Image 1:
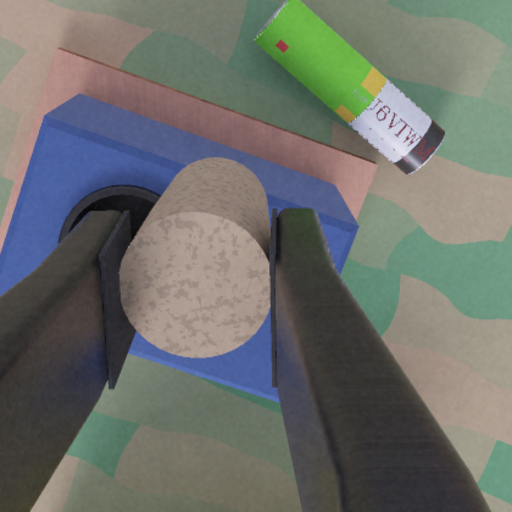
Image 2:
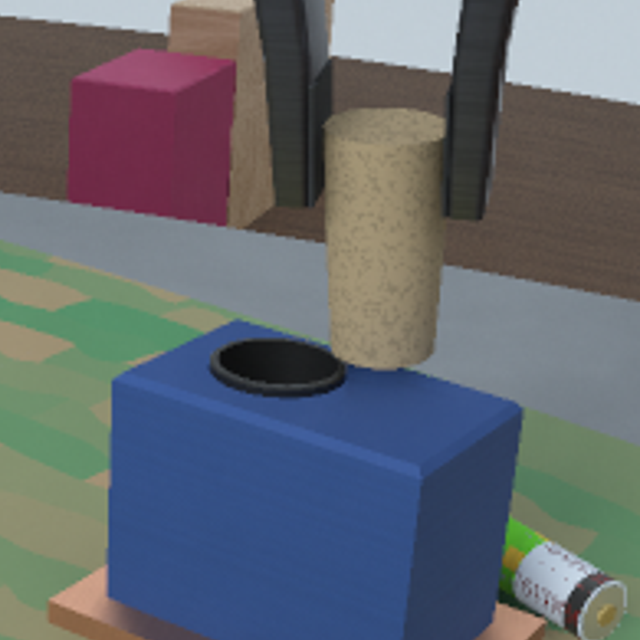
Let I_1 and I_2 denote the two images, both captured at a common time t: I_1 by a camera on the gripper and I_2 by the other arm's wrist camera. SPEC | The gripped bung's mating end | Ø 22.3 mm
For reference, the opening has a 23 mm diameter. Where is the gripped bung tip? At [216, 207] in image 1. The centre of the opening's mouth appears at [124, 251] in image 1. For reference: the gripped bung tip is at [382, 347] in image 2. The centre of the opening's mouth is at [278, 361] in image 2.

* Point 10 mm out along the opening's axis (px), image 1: [118, 264]
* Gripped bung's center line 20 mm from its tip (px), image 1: [208, 238]
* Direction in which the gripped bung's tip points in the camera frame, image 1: [0.01, -0.29, 0.96]
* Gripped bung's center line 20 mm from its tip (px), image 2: [385, 250]
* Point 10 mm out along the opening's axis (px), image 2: [282, 312]
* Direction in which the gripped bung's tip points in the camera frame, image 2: [0.00, 0.84, 0.55]
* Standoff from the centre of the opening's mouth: 2.4 mm
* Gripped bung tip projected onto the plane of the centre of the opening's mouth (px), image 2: [381, 358]
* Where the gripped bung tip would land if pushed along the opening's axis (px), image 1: [216, 205]

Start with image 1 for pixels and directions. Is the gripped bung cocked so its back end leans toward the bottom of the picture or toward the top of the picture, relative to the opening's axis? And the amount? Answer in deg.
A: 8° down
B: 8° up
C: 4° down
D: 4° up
C

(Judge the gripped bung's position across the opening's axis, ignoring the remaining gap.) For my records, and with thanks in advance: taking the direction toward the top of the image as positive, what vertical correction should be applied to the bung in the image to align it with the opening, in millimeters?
-9.2 mm

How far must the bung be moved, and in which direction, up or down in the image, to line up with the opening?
9.2 mm down

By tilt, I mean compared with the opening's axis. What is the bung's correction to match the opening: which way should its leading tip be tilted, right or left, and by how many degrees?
Left, 3 degrees

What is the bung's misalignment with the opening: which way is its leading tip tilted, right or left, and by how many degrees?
Right, 3 degrees

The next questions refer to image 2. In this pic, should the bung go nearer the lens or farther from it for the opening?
Nearer

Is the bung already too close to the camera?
No
